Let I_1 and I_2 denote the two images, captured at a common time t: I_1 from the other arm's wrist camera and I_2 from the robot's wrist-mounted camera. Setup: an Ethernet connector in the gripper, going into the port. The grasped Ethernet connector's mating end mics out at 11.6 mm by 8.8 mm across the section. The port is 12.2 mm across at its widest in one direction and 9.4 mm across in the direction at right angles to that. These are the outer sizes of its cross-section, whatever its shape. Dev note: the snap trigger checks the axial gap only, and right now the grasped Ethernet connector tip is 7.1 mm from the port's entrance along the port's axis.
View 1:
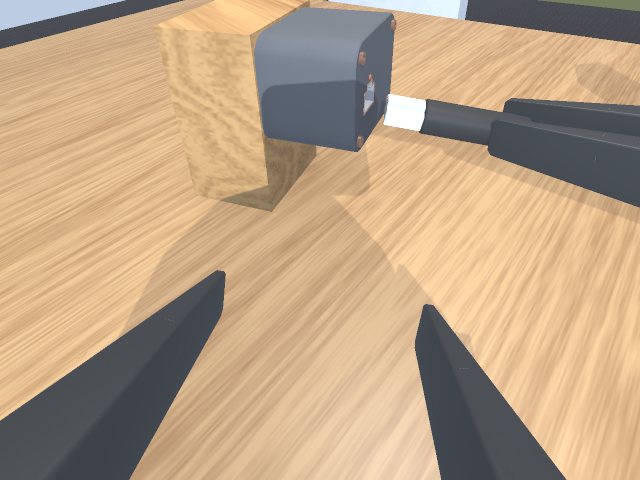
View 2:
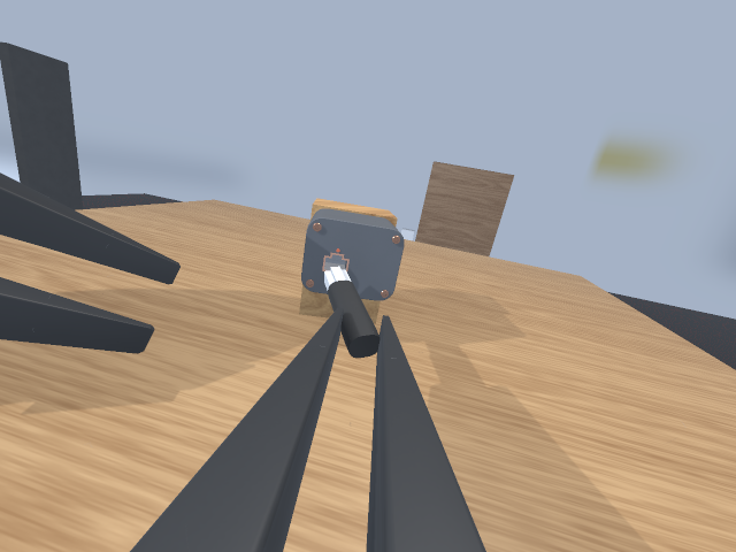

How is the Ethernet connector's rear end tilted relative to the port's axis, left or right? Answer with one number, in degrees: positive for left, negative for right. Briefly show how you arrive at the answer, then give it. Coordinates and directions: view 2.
Tip at x=334, y=275
50 mm back along its center line: x=360, y=335
If it were straight, that would be at x=332, y=315
The difference has a component of 28.7 px right
At about 2.47 px/mm, that's 28.7 / 2.47 = 11.6 mm
Its rear end leans asin(11.6 / 50) = 13° that way, so its tip points left
Answer: -13
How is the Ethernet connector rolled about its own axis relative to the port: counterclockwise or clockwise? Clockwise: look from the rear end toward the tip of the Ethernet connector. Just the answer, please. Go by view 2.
counterclockwise
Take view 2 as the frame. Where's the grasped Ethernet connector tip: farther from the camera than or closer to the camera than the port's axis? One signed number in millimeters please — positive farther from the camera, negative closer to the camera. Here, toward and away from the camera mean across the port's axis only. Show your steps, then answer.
View 2: tip at x=334, y=275, port at x=335, y=265
View 1: tip at x=385, y=109, port at x=369, y=98
Let g be the gap along the axis, d the offset away from view 2's camera, and s the offset to the right in view 2
s ≈ -0.4 mm
In view 2 it looks 5.6 mm out along the axis: 0.29 g + 0.96 d = 5.6
In view 1 it looks 7.2 mm out along the axis: 0.97 g + 0.13 d + 0.22 s = 7.2
Solving: g = 7.0 mm, d = 3.7 mm
Answer: 3.7
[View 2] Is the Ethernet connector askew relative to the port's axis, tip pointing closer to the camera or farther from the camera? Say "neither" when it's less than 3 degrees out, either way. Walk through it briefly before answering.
Tip at x=334, y=275
50 mm back along its center line: x=360, y=335
If it were straight, that would be at x=332, y=315
The difference has a component of 21.1 px farther from the camera
At about 2.21 px/mm, that's 21.1 / 2.21 = 9.5 mm
Its rear end leans asin(9.5 / 50) = 11° that way, so its tip points closer to the camera
Answer: closer
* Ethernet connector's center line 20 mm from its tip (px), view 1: x=434, y=118
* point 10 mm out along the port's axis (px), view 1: x=393, y=101
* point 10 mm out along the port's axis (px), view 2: x=335, y=270
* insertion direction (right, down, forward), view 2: [-0.06, -0.33, 0.94]
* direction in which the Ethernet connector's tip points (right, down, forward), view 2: [-0.28, -0.50, 0.82]
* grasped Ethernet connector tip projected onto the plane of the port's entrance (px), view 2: x=334, y=271
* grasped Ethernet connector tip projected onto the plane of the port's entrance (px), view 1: x=368, y=107
